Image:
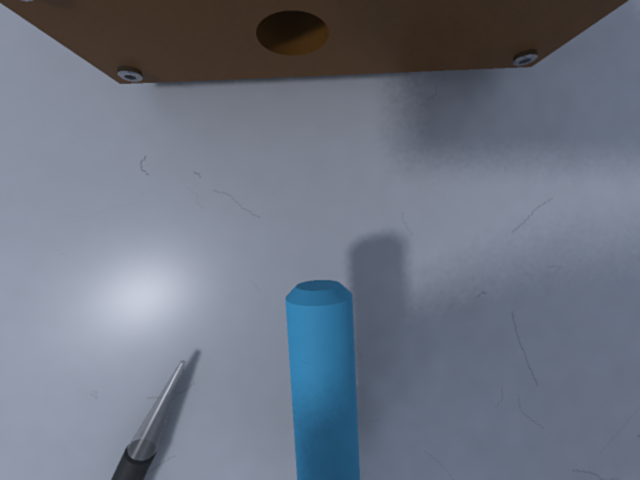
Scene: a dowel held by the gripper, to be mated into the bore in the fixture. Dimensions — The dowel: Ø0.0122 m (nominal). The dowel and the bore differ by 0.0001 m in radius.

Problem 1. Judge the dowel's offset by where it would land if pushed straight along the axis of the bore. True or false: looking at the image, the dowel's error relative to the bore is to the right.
True
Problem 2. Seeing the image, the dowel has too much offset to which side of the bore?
The right
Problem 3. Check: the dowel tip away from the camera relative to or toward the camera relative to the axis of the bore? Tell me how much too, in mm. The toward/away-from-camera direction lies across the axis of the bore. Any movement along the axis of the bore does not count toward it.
toward, 1 mm
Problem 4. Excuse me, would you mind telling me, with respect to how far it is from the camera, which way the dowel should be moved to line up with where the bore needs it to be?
Farther from the camera
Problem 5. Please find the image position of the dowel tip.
(318, 284)
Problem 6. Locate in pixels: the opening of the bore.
(292, 35)
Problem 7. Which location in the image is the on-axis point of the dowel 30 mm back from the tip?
(326, 437)
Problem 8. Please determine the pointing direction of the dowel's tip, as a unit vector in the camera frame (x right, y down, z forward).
[-0.05, -0.99, -0.10]
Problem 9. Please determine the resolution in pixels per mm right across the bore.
5.8
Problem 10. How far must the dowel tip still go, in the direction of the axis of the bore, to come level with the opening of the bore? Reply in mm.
43 mm
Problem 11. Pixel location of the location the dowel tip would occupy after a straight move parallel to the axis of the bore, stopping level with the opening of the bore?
(304, 30)
